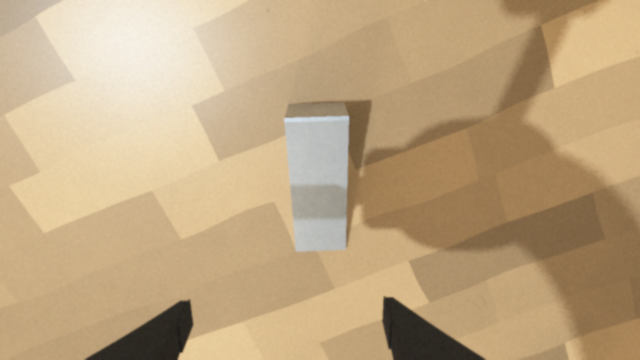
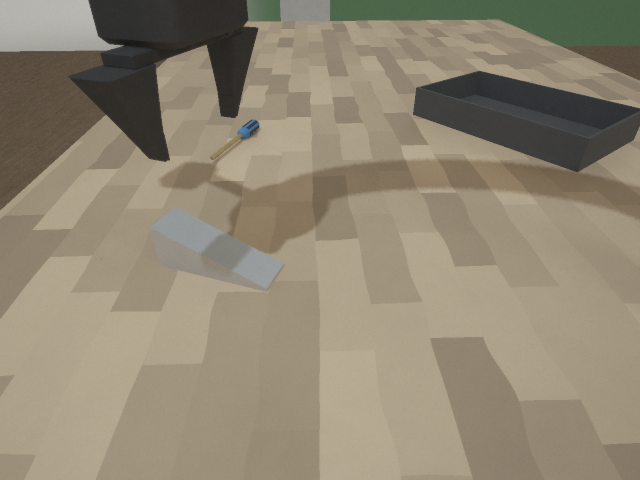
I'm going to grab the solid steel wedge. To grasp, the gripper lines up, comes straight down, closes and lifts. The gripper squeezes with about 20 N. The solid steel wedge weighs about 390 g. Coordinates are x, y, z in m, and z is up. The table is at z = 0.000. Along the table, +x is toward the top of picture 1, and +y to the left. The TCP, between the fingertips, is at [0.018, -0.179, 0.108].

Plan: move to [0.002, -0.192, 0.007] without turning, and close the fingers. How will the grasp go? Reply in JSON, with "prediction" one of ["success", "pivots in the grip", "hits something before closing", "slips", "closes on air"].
{"prediction": "success"}
